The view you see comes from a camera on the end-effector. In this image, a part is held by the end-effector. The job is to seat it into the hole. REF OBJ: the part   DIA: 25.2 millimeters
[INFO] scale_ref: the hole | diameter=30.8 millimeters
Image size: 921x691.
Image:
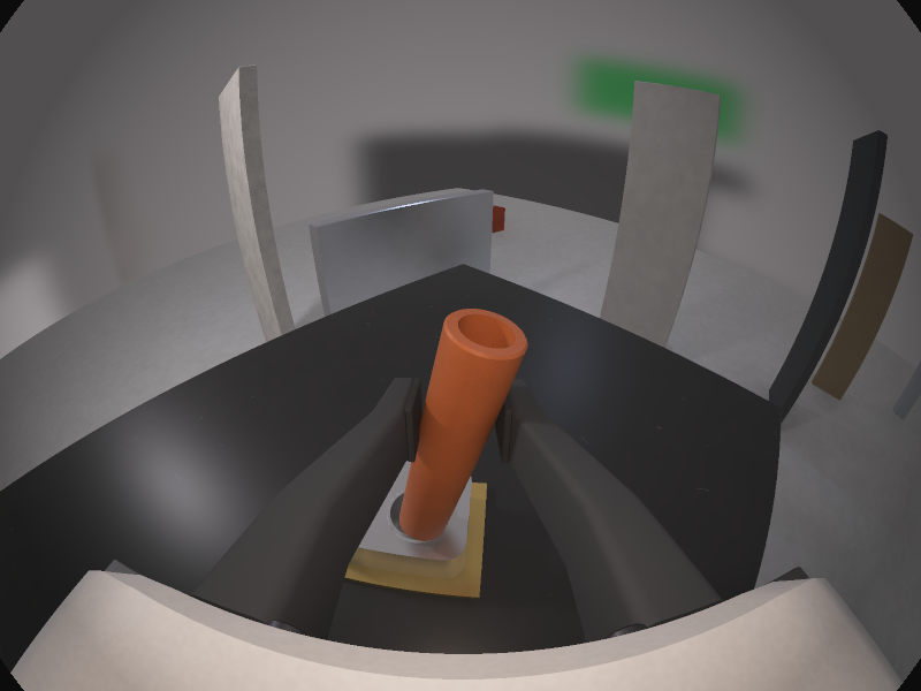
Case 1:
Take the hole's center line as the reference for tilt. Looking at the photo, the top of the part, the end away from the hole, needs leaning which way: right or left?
left
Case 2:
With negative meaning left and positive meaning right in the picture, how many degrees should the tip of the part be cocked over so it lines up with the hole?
12°
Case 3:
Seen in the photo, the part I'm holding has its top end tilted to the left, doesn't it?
No
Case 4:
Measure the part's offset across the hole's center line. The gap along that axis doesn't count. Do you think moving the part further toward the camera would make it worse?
Yes
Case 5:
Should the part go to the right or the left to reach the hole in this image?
The left
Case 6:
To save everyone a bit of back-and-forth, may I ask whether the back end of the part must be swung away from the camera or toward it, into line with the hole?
Away
